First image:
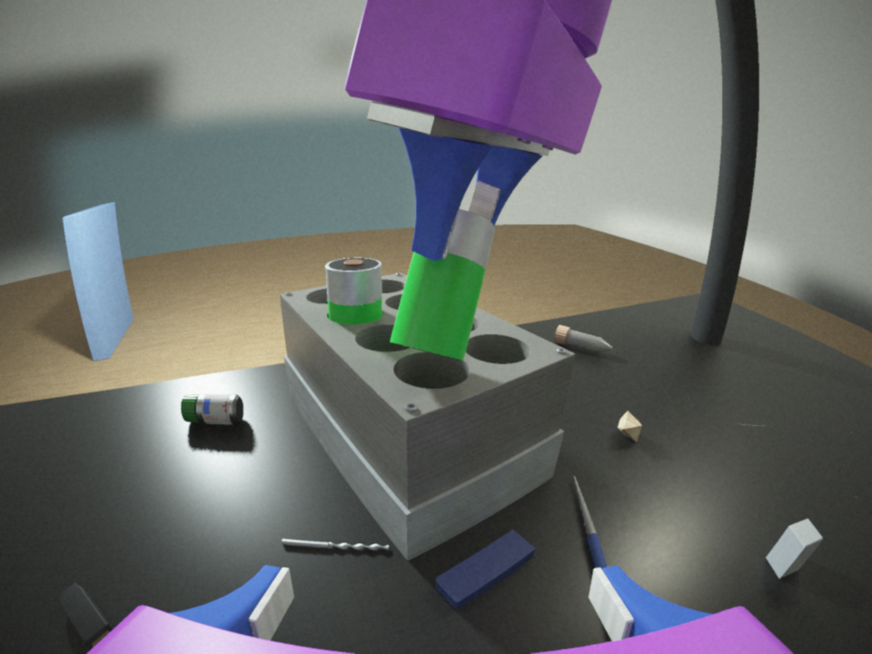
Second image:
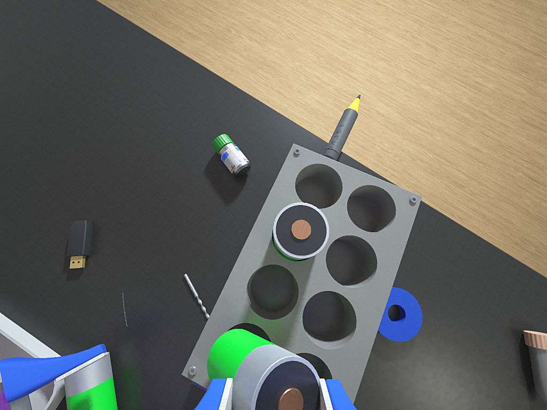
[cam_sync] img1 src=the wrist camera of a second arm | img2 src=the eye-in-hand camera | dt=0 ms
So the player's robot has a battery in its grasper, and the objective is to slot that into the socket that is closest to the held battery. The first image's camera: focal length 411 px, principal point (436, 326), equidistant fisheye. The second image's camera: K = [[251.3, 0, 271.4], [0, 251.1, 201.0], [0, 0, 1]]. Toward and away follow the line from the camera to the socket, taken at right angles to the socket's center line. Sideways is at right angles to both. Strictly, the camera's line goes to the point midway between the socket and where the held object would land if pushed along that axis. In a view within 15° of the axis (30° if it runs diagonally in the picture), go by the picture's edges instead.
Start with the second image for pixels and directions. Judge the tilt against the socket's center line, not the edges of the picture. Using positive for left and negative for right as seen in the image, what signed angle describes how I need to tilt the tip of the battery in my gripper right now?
-26°
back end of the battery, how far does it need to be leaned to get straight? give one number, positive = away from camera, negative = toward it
+13°
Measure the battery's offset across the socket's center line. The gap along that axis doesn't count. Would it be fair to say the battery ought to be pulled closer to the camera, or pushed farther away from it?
pulled
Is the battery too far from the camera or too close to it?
Too far from the camera, by 2 mm.
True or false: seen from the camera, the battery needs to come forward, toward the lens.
True
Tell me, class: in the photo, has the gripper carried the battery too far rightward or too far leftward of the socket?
It has carried it too far leftward.
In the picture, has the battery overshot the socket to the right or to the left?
It has overshot to the left.
